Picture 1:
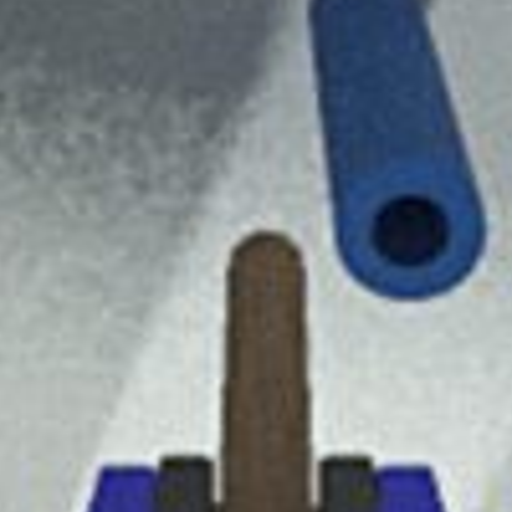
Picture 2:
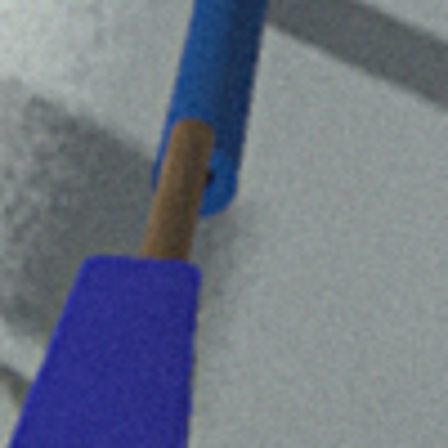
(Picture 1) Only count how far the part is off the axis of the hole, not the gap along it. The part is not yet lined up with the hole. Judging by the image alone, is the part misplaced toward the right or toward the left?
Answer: Toward the left

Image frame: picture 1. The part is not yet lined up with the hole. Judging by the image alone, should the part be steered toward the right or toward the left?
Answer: Toward the right
